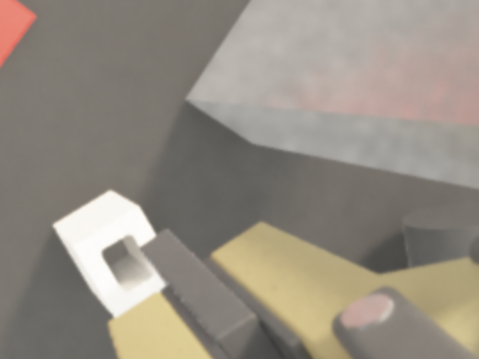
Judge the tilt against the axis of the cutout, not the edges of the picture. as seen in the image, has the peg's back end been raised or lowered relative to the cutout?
it's been lowered.
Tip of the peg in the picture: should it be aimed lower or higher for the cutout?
lower
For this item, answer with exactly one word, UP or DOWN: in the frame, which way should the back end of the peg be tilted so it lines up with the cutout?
UP
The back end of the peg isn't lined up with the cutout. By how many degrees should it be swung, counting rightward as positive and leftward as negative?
+3°
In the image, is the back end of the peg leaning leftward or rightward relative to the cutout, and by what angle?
Leftward, 3°
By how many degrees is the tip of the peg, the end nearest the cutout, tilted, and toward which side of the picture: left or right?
3° to the right
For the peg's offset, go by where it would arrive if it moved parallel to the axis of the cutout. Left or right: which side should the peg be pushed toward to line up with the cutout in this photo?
left
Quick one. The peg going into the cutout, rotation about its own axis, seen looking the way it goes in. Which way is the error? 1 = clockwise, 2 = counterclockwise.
2
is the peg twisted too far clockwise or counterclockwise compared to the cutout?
counterclockwise
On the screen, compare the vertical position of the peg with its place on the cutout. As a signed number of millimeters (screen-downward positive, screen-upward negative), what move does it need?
+3 mm
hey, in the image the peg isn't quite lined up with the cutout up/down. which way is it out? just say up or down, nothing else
up
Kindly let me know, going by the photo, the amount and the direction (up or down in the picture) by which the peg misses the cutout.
Up, 3 mm
